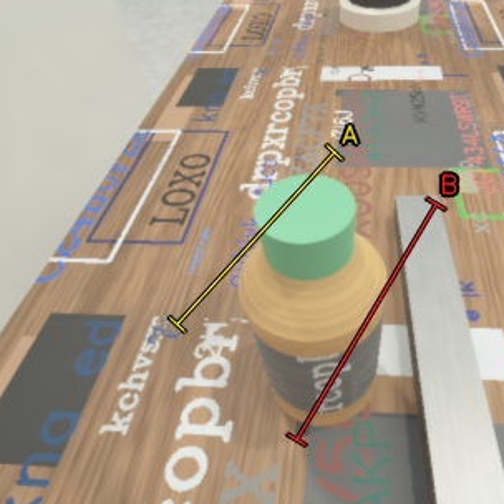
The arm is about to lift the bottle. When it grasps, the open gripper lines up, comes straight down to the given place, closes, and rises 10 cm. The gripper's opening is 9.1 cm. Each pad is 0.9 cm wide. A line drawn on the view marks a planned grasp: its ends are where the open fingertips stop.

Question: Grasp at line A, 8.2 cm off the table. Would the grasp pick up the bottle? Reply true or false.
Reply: false
